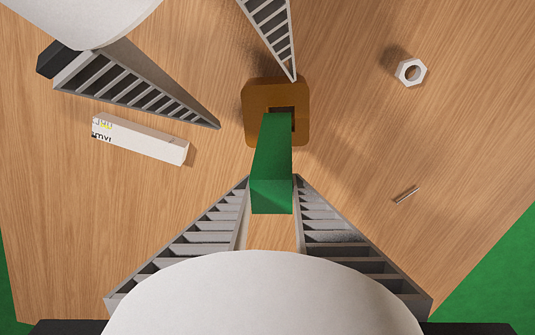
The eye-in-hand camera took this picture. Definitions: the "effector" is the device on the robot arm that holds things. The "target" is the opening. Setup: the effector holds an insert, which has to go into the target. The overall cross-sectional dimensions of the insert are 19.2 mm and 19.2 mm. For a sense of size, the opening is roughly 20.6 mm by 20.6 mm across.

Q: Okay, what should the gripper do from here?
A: Swing the insert's tail end 3.1° toward the viewer, pivoting on its tip. Move the insert 2.4 mm to the right and 3.1 mm away from the viewer. Then guide it straight in.
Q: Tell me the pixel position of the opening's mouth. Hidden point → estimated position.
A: (281, 119)
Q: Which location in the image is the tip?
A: (277, 125)
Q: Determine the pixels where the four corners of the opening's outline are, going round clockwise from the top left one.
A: (267, 107), (293, 106), (294, 131), (268, 132)
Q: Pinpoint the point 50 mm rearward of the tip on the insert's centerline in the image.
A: (274, 159)
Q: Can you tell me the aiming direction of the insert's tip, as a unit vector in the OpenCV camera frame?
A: [0.06, -0.51, 0.86]
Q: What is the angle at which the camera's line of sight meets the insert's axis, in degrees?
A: 22.1°
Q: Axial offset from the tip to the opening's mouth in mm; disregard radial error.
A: Can't tell exactly from this far: about 5 to 29 mm. A closer look would help.
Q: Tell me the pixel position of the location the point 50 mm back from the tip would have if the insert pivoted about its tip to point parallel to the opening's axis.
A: (276, 154)
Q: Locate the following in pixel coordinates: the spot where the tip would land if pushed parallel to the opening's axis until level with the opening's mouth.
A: (278, 115)
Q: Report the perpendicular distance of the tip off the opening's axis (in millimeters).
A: 3.9 mm
